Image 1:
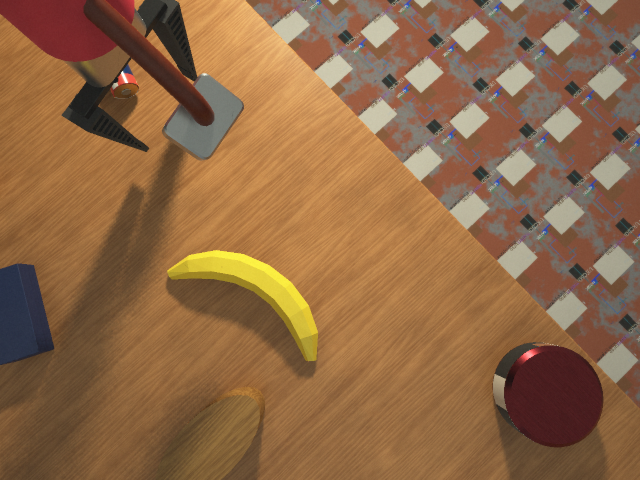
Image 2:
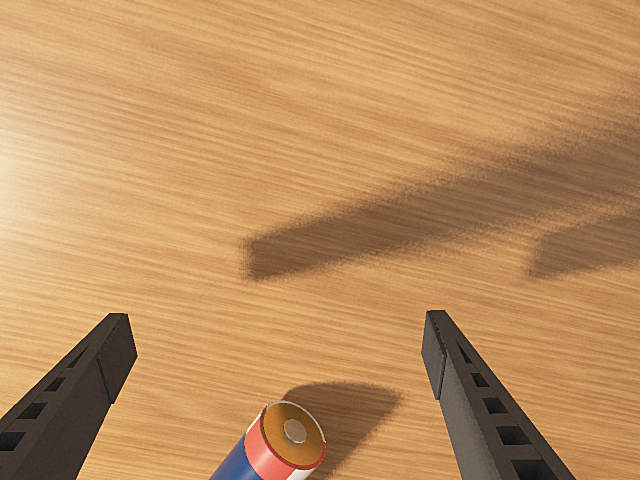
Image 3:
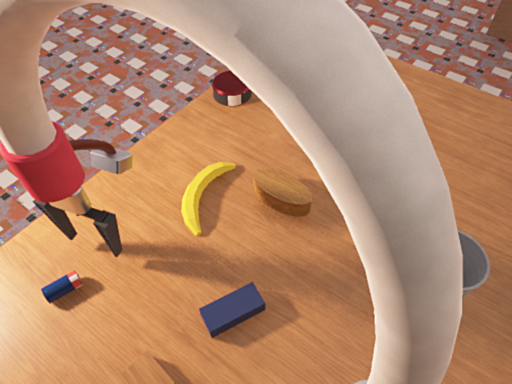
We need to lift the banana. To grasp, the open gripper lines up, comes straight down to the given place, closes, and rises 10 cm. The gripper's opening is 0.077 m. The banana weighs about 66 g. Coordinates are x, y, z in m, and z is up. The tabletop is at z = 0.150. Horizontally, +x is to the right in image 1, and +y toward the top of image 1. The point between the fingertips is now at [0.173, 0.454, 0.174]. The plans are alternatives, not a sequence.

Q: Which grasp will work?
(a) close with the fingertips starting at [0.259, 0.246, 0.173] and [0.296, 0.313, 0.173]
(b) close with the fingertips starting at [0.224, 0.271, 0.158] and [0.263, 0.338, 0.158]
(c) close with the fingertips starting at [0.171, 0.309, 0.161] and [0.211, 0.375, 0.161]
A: (b)

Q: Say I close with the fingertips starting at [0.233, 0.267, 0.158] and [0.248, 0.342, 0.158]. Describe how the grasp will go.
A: It's held firmly, and lifts cleanly.

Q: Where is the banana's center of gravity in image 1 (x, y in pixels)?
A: [255, 287]

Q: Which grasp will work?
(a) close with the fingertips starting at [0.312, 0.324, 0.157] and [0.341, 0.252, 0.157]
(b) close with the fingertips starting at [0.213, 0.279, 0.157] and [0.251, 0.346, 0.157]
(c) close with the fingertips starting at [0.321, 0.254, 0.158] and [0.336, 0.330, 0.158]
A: (b)

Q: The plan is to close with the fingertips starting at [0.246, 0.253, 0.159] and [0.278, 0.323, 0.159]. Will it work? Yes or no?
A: Yes

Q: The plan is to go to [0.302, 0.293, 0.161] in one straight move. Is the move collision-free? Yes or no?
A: No

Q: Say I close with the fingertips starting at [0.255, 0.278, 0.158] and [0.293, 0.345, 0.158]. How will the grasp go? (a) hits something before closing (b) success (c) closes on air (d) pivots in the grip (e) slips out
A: b

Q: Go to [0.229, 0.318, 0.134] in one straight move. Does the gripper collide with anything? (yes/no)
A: yes
